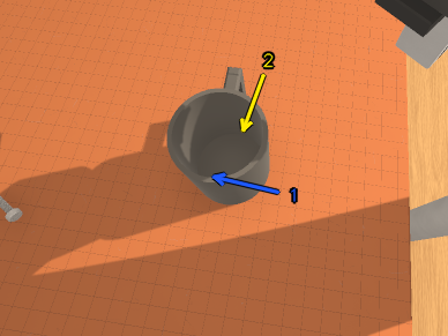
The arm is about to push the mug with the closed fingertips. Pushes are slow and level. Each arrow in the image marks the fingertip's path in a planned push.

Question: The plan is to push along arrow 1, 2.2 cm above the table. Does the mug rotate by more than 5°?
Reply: Yes.
